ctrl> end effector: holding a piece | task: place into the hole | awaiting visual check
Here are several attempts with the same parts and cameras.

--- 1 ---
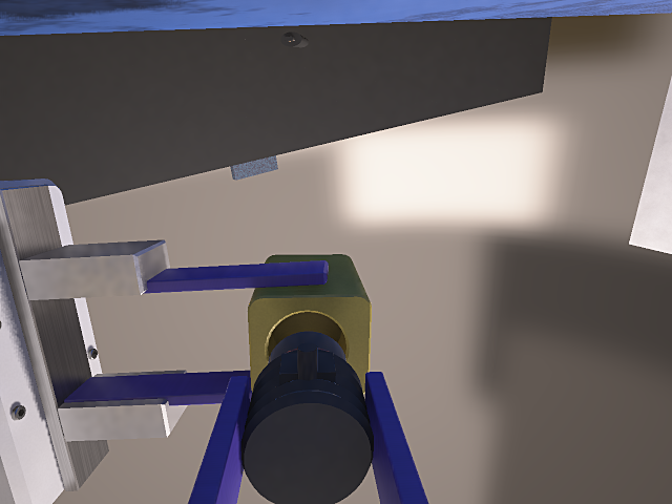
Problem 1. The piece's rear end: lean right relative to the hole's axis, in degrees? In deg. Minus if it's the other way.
0.0
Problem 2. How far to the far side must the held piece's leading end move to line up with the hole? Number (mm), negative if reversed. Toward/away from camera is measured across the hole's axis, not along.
0.0
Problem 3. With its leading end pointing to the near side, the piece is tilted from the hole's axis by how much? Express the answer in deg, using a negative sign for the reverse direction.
0.0
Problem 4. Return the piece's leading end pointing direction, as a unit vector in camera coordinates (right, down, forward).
[-0.08, -0.24, 0.97]
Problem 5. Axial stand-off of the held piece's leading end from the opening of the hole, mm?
11.0 mm

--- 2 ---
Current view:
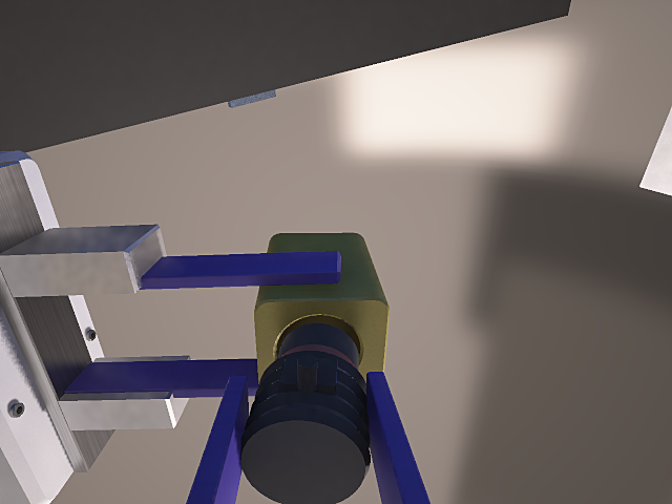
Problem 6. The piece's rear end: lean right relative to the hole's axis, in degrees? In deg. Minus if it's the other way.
-7.1
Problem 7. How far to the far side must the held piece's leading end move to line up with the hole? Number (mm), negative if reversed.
+0.5
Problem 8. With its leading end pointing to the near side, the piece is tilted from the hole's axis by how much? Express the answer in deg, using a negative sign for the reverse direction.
-0.5
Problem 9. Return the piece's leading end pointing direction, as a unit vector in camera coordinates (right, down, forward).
[0.05, -0.40, 0.91]
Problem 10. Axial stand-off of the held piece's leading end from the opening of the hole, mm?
1.7 mm

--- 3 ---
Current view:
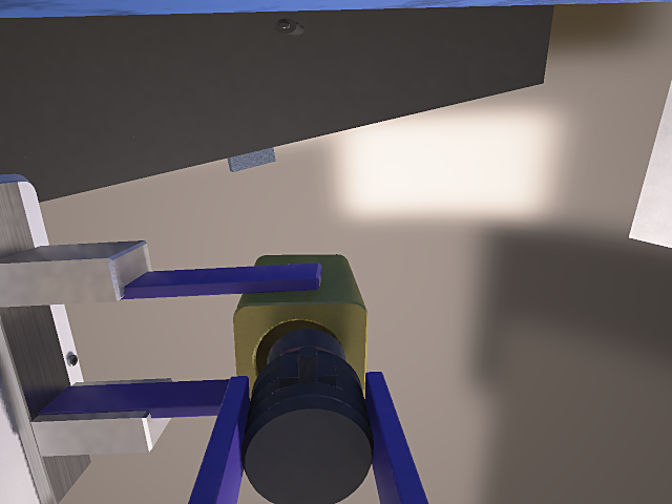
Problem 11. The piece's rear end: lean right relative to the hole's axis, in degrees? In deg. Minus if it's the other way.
+0.5
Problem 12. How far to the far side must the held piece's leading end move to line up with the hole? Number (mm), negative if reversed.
-0.2
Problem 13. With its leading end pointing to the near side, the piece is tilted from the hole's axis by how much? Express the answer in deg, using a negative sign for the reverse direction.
+2.0
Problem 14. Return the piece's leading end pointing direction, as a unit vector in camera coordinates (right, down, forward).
[-0.09, -0.30, 0.95]
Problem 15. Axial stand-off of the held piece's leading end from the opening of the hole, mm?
0.6 mm
